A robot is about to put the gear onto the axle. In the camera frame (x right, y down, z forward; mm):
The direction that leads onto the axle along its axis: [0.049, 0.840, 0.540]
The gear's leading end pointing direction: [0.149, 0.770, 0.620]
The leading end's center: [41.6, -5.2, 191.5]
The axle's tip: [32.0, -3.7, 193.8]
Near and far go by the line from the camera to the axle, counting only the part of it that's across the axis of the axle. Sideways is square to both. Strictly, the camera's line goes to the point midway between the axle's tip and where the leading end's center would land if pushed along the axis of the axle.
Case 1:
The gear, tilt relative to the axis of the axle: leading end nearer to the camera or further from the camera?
further

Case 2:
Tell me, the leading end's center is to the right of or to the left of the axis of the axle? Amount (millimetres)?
right, 9.8 mm

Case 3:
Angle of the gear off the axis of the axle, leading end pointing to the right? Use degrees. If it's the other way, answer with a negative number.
4
